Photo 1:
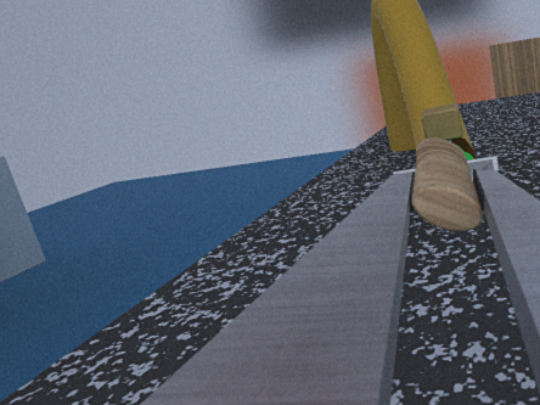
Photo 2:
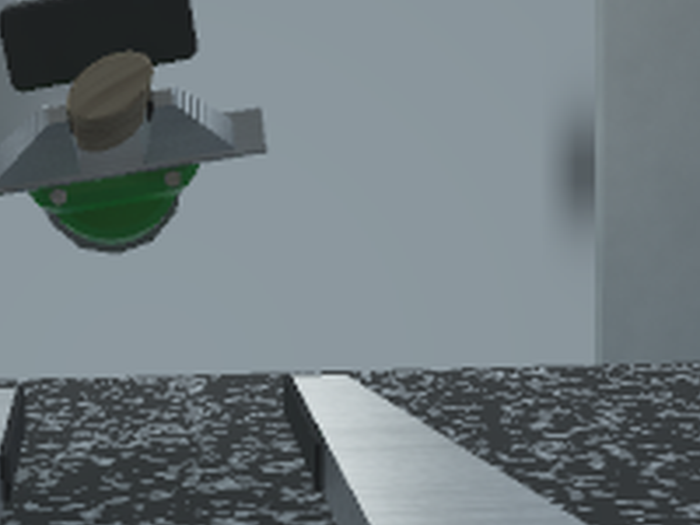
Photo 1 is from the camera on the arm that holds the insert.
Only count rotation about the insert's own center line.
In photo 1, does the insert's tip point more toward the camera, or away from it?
Away

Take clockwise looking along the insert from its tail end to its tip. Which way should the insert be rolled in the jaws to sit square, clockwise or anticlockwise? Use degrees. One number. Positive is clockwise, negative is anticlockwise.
-23.0
